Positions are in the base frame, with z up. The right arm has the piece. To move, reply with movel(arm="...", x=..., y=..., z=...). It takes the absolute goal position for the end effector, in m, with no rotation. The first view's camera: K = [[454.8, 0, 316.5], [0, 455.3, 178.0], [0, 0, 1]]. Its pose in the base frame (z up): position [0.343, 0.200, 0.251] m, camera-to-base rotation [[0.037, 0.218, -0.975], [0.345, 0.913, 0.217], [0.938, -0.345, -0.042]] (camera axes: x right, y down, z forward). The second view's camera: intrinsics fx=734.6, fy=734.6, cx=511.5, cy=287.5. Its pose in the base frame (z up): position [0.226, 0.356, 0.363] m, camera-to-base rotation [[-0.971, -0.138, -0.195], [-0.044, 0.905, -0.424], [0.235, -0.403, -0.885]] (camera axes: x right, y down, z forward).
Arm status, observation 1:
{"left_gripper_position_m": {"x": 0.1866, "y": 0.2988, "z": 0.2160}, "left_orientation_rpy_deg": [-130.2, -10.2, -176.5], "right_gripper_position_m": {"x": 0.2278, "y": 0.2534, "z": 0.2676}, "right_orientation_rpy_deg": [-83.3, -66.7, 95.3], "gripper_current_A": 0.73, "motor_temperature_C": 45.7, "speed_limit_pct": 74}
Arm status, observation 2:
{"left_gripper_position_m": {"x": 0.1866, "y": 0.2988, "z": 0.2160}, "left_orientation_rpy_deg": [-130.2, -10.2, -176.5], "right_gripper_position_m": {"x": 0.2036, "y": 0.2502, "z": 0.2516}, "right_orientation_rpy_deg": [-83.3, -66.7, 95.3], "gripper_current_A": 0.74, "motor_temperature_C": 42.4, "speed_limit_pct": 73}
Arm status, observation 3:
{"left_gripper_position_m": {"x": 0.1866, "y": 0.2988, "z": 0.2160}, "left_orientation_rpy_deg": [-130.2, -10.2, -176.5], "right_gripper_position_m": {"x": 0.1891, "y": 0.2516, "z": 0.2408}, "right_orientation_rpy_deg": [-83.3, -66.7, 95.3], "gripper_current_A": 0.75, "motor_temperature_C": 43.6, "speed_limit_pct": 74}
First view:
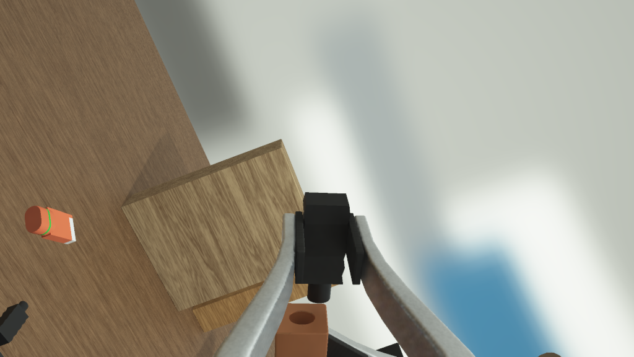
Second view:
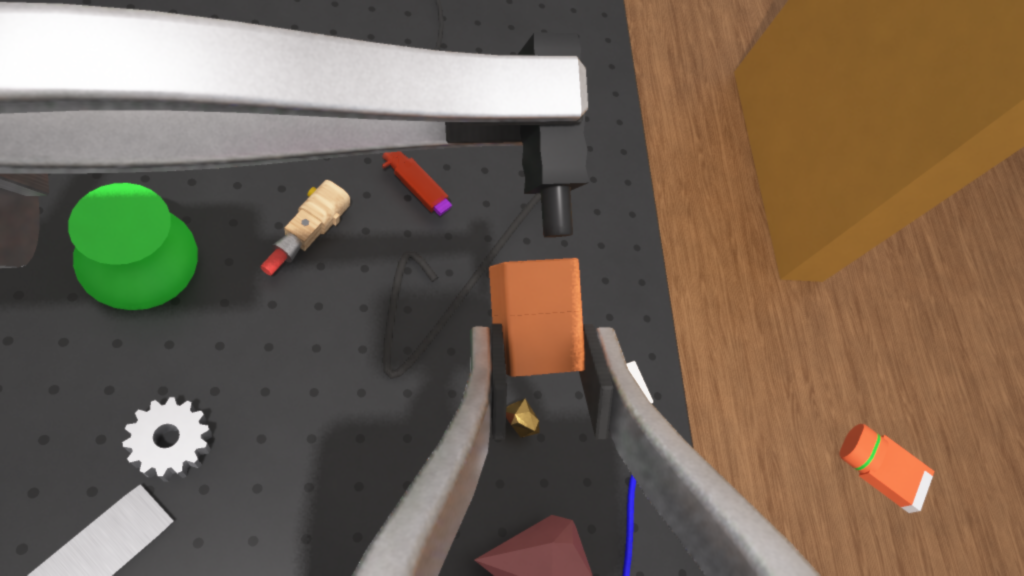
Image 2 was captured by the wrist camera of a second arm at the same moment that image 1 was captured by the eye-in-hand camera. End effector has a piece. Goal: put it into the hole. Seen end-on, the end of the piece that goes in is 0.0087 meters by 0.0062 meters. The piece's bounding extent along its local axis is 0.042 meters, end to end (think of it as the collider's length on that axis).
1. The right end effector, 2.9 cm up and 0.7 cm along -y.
movel(arm="right", x=0.1891, y=0.2446, z=0.2698)
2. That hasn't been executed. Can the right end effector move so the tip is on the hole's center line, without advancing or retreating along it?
movel(arm="right", x=0.1938, y=0.2501, z=0.2348)
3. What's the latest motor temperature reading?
43.6 C
